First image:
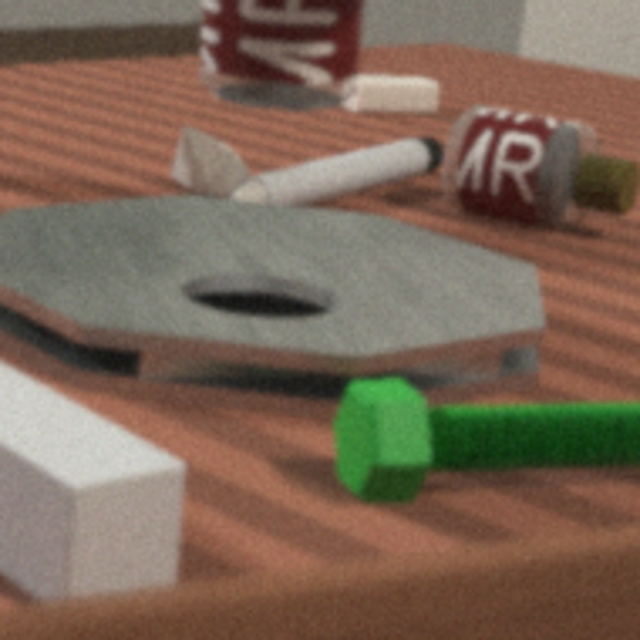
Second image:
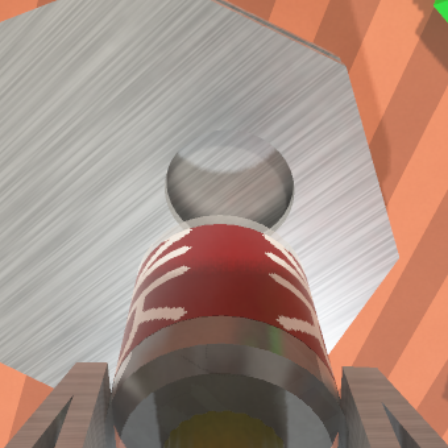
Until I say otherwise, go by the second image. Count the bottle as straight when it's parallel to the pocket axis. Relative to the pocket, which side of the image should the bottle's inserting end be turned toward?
Right
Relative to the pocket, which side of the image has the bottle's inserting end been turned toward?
Left
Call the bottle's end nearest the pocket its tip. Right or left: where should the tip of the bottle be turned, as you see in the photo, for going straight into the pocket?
right
